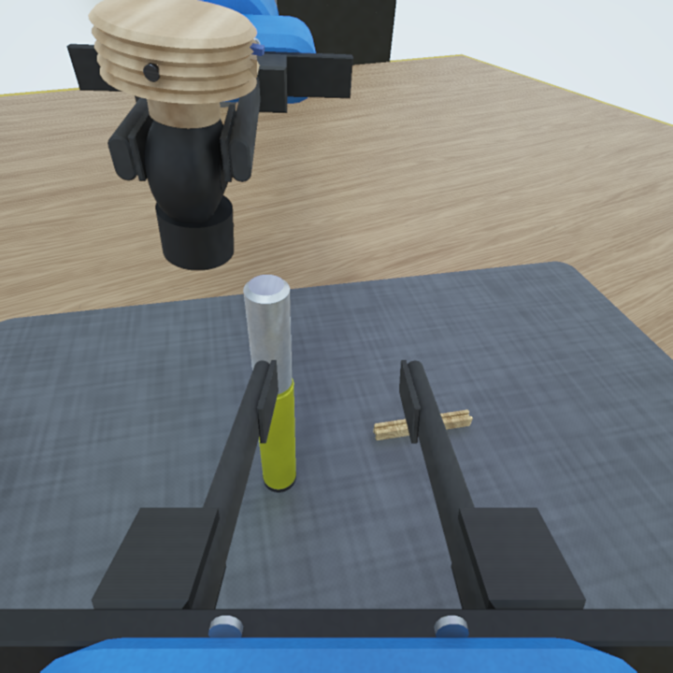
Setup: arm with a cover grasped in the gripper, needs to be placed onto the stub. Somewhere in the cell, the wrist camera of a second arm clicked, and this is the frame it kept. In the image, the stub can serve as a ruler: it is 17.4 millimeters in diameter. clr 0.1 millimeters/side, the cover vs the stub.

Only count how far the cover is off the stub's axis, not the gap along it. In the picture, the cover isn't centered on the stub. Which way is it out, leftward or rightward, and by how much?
Leftward, 22.7 mm

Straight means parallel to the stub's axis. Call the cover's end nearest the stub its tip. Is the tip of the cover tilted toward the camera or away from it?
away

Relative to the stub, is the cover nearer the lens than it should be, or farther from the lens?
Farther

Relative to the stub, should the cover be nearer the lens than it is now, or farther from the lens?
Nearer

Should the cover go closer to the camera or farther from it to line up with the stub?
Closer

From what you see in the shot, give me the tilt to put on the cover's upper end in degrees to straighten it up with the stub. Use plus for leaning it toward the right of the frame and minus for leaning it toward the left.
-4°

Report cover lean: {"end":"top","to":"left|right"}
{"end":"top","to":"right"}

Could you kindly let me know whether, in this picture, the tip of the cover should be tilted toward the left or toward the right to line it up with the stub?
The tip should be tilted toward the right.
